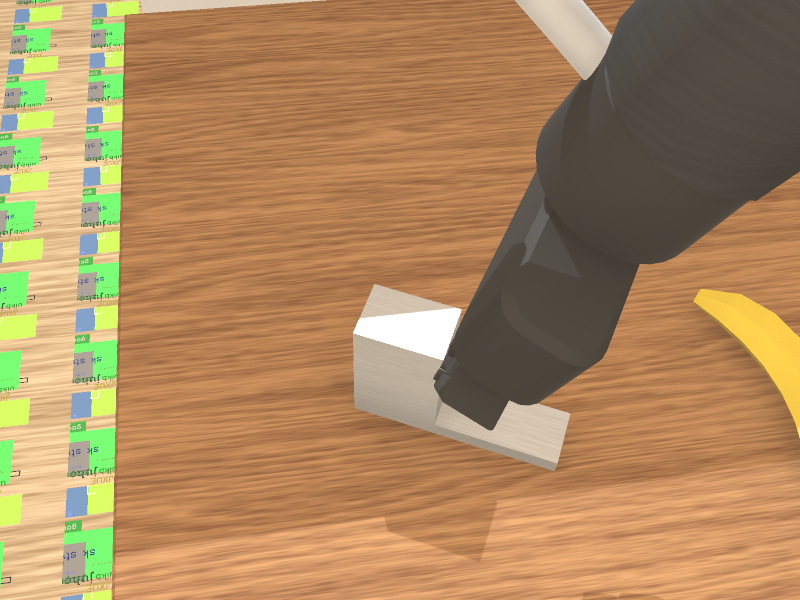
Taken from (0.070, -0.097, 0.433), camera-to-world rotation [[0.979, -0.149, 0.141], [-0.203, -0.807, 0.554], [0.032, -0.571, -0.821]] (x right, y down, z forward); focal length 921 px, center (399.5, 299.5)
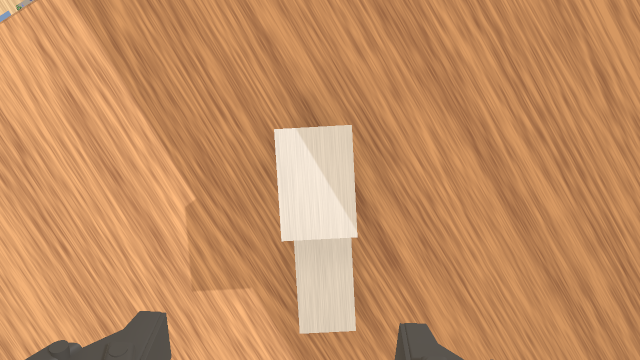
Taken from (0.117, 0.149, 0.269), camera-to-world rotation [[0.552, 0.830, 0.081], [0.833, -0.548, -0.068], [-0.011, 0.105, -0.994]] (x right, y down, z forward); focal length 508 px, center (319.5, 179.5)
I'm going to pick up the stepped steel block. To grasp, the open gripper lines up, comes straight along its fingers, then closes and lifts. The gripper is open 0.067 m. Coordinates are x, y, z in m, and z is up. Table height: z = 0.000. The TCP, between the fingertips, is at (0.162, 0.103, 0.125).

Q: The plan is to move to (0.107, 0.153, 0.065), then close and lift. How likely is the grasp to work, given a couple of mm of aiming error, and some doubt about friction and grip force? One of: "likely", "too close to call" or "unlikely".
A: too close to call

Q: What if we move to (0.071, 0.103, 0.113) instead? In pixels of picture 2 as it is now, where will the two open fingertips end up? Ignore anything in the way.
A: (10, 78) and (229, 87)

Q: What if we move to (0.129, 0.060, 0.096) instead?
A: (40, 291) and (230, 299)
